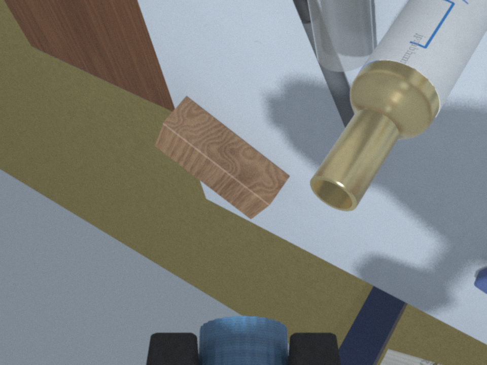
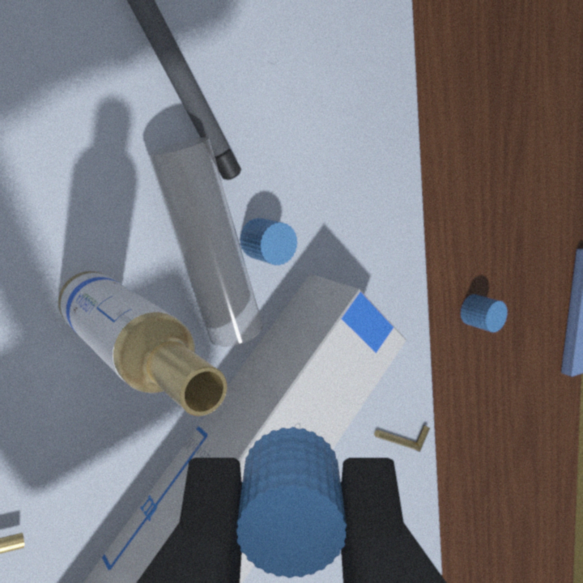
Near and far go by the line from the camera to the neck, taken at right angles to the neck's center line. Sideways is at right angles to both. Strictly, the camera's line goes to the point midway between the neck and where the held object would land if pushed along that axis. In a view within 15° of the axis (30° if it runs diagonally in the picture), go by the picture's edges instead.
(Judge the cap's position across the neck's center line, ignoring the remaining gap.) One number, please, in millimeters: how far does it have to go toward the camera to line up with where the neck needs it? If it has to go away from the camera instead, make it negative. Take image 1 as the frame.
-1.5 mm
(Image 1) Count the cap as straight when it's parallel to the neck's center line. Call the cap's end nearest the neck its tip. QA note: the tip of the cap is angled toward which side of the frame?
Left
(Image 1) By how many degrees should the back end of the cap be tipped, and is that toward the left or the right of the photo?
32.0°, toward the left.
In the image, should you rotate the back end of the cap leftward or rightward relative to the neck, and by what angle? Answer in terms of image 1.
Leftward, 32.0°
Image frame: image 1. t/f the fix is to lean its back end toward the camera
false
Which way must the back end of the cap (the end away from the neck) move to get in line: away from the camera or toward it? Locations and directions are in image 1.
Away from the camera
